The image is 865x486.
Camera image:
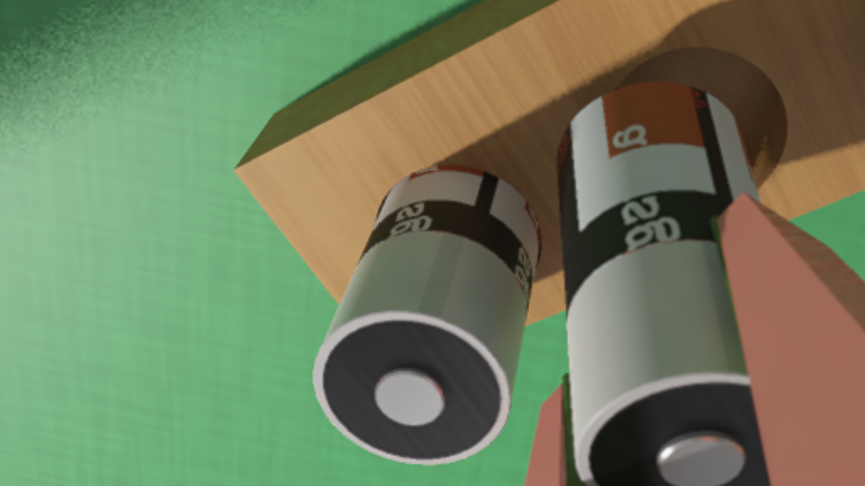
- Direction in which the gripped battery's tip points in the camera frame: [-0.02, -0.68, 0.73]

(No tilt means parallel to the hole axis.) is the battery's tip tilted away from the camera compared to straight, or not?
no

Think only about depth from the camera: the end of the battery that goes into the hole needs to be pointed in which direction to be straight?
Away from the camera
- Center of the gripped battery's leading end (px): (649, 157)
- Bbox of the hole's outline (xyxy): [602, 47, 787, 212]

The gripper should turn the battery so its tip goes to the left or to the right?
So the tip goes to the right.
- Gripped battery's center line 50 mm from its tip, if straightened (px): (645, 393)
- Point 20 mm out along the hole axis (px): (697, 202)

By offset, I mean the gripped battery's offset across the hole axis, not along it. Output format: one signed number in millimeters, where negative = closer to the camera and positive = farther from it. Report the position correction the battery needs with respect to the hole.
1

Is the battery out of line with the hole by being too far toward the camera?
Yes
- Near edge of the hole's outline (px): (692, 47)
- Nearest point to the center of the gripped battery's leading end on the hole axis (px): (695, 161)
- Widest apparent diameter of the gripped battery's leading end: 187 px
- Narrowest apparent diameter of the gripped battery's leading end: 144 px
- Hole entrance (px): (693, 133)
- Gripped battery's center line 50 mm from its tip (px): (700, 455)
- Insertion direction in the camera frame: [0.10, -0.53, 0.84]
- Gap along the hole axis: 9 mm

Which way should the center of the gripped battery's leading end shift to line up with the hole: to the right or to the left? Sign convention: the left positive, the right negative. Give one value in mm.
-6

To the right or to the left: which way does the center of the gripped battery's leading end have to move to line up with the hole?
Right
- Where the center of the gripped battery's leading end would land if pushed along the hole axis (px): (649, 130)
